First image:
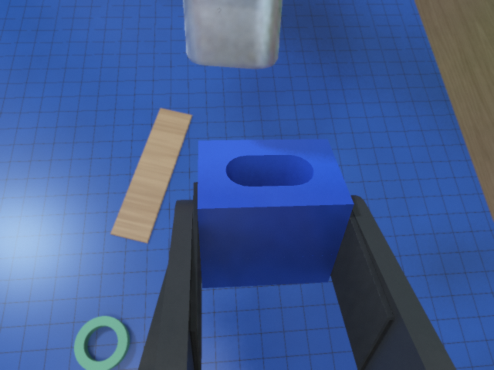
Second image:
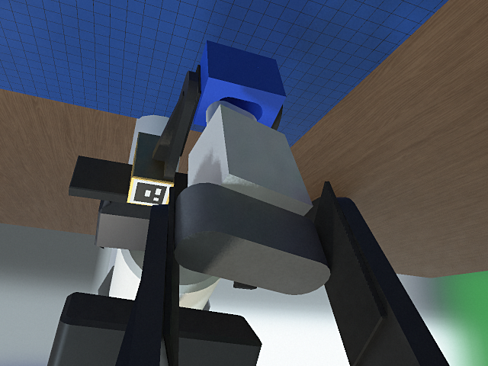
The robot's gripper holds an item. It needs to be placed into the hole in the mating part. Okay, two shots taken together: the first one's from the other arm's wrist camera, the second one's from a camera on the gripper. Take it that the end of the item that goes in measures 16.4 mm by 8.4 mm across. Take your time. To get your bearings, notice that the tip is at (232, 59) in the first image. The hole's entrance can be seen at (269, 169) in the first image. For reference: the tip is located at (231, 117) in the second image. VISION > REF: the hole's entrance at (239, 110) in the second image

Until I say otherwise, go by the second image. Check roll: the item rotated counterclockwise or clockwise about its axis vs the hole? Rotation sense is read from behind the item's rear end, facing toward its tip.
clockwise
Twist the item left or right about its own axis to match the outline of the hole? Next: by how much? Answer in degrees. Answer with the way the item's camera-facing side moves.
left, 12.7 degrees
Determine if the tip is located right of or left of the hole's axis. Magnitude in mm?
left, 3 mm
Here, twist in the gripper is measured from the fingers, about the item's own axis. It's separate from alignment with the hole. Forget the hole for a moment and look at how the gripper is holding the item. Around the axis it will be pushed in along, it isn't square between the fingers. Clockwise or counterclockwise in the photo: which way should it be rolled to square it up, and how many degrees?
counterclockwise, 28.2 degrees
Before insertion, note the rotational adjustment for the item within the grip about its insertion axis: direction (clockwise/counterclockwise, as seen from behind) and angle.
Counterclockwise, 28.2°
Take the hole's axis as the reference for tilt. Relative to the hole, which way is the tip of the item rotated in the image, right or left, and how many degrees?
Left, 2.0 degrees
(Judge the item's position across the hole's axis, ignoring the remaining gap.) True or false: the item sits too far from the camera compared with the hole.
False
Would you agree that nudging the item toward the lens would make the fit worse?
Yes
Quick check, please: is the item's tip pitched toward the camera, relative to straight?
No
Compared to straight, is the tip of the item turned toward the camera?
No
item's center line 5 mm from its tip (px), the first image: (232, 30)
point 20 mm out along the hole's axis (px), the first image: (280, 74)
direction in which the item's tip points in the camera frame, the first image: [-0.03, 0.80, 0.59]
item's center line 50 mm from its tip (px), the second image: (254, 250)
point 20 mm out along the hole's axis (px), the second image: (244, 148)
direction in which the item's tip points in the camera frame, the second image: [-0.12, -0.66, 0.74]
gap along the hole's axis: 18 mm
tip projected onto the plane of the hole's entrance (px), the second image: (227, 83)
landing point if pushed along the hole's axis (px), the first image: (230, 141)
